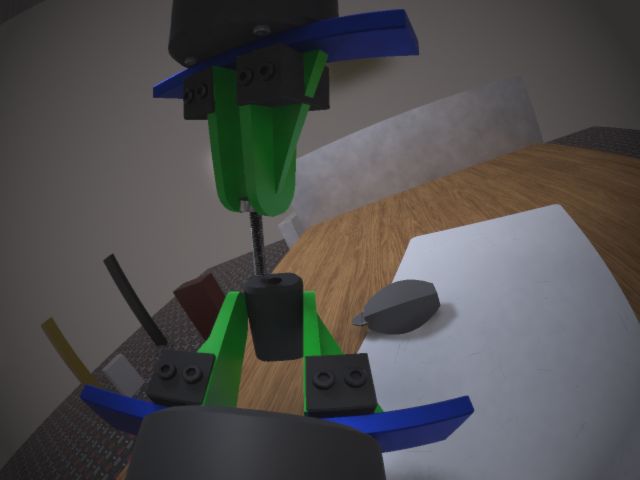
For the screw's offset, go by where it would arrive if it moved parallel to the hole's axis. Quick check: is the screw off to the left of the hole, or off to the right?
It's off to the left.
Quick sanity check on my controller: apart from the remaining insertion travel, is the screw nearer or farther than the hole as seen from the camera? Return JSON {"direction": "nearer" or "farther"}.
{"direction": "farther"}
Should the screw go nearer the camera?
Yes
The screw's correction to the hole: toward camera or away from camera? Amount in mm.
Toward camera, 3.6 mm.
